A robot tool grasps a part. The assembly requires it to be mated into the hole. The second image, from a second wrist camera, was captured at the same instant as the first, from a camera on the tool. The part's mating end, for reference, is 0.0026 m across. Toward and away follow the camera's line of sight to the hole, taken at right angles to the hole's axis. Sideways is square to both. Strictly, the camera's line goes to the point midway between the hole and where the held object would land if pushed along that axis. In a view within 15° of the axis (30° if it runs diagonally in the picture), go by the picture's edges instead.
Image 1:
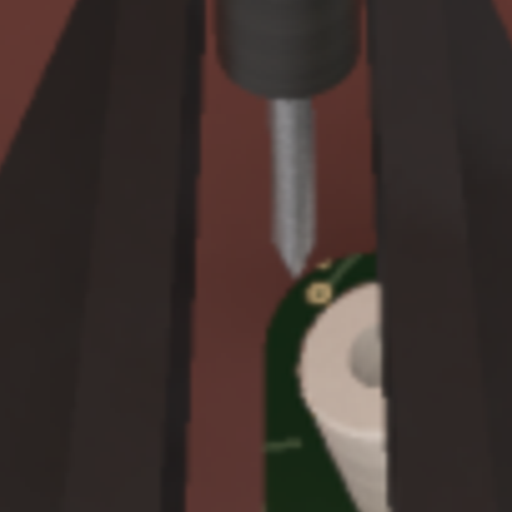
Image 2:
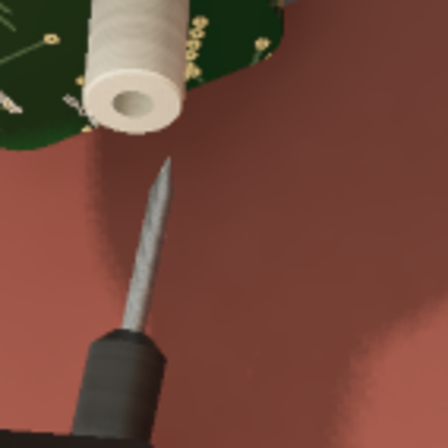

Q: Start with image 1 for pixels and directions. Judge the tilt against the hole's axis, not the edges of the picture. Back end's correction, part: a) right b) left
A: b

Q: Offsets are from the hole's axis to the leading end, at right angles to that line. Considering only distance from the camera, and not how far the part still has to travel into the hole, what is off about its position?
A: It is too far from the camera
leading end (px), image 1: [295, 274]
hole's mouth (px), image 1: [383, 354]
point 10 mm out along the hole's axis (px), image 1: [350, 277]
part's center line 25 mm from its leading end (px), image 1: [288, 25]
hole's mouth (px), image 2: [133, 104]
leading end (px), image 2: [168, 159]
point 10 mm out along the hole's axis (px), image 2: [127, 176]
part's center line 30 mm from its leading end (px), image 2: [116, 409]
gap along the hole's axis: 7.9 mm
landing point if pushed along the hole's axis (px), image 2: [172, 102]
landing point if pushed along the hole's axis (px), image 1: [323, 335]
